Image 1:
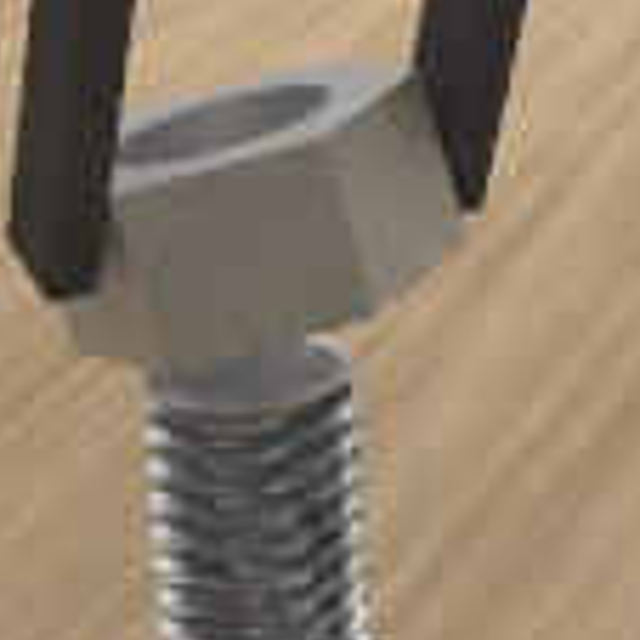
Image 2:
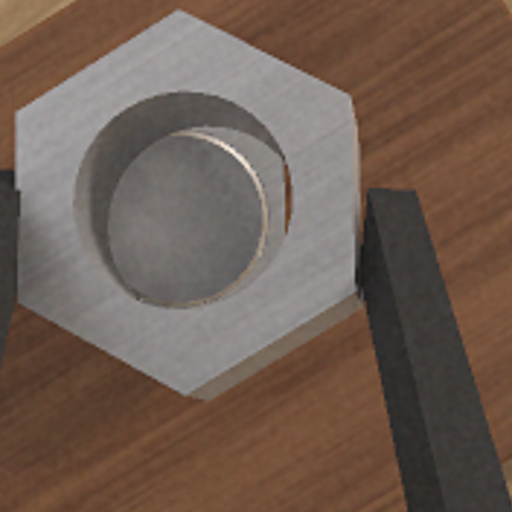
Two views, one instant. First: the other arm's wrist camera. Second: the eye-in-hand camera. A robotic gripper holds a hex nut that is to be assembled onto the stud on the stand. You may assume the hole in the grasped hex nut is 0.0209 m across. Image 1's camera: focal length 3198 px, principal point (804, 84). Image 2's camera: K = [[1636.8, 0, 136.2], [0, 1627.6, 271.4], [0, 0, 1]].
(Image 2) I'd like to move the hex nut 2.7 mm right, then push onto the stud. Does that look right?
Not yet. That move goes the wrong way. Swing the hex nut's rear end 10 deg right and 10 deg down in the image, pivoting on its leading end. Move the hex nut 2.7 mm left. Then slide it straight on.
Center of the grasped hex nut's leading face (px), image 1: (272, 297)
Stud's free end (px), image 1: (247, 361)
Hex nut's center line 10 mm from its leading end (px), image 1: (241, 196)
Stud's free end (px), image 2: (179, 219)
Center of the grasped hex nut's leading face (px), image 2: (206, 224)
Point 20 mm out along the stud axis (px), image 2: (182, 224)
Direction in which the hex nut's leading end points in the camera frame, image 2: [0.18, 0.11, 0.98]
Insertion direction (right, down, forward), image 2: [0.01, -0.06, 1.00]
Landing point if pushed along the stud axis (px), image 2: (204, 222)
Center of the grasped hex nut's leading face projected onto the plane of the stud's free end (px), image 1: (276, 356)
